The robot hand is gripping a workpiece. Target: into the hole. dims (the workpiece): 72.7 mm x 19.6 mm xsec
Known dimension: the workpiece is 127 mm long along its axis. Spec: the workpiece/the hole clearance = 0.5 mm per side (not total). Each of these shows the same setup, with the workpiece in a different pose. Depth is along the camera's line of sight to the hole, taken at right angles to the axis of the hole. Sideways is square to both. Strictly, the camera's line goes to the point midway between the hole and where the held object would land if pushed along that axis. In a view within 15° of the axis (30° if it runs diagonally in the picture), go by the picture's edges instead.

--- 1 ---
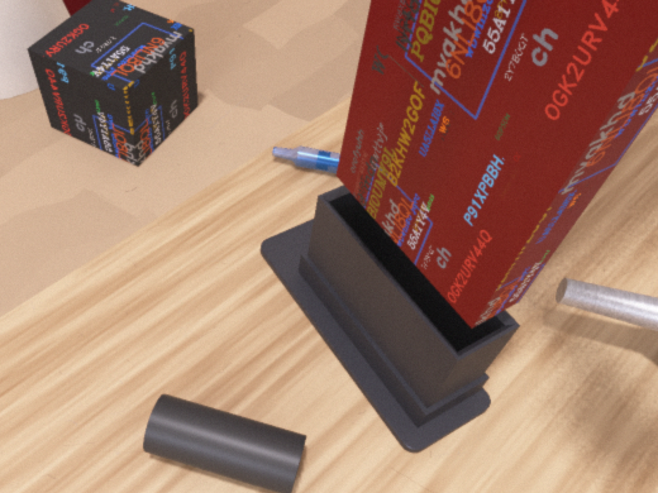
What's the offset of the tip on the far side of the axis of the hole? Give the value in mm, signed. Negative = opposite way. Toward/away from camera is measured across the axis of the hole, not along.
0.0

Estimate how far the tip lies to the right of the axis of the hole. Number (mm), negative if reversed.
0.0

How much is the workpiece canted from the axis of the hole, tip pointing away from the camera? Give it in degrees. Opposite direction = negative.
0

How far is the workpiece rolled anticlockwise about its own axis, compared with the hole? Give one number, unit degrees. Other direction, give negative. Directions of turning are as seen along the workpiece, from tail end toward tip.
0

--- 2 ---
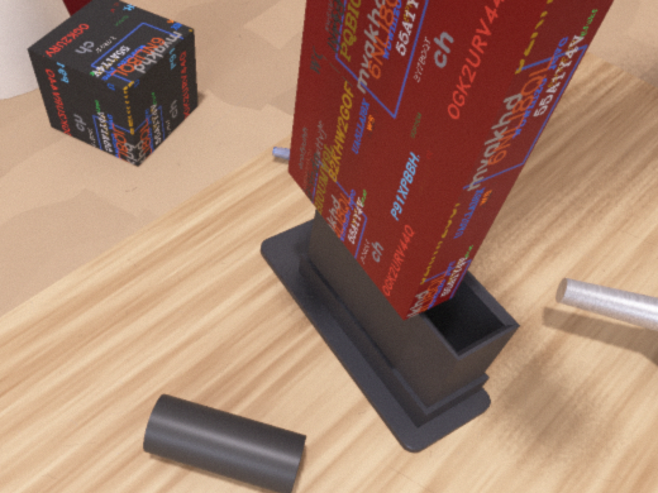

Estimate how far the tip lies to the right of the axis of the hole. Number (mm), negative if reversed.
-18.4

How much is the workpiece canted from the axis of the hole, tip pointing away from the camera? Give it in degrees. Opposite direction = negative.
0

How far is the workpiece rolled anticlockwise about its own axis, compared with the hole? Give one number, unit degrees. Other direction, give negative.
-2
